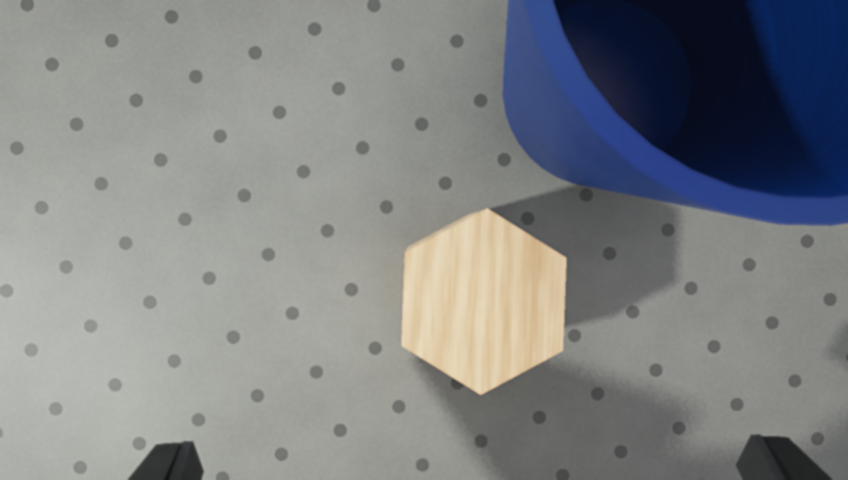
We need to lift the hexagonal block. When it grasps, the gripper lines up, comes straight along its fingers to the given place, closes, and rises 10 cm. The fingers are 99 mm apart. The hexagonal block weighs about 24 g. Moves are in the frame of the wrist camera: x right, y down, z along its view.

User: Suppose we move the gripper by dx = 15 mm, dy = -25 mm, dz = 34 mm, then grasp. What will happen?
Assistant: It's held firmly, and lifts cleanly.
